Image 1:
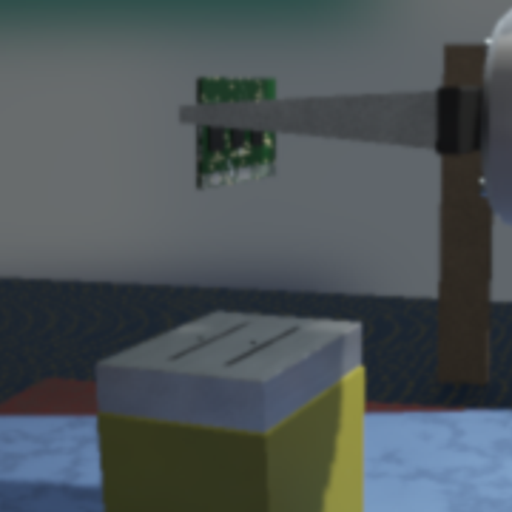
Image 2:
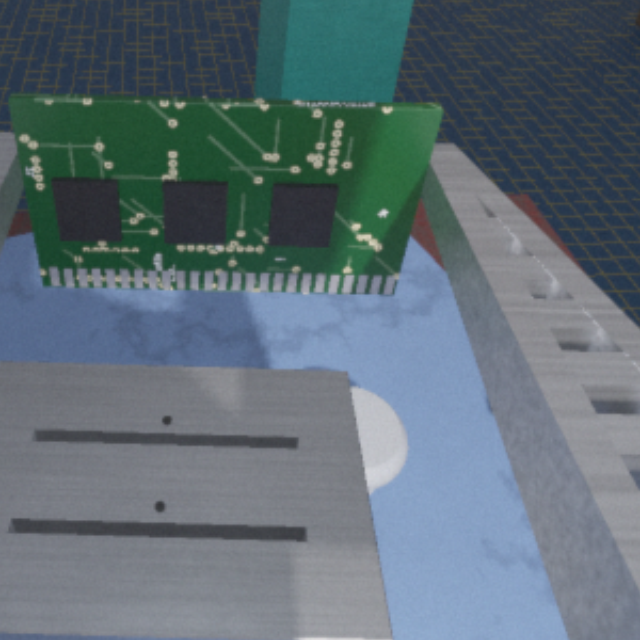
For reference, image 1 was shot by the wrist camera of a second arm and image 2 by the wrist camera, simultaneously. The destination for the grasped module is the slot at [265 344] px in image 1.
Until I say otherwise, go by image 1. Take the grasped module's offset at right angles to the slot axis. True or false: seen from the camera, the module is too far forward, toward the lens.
False

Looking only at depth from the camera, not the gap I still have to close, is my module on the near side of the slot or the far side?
It's on the far side.

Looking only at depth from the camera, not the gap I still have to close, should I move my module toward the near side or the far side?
Toward the near side.

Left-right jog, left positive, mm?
-7.5 mm

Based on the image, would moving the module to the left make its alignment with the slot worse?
Yes

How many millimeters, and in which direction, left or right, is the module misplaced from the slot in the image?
7.5 mm, left
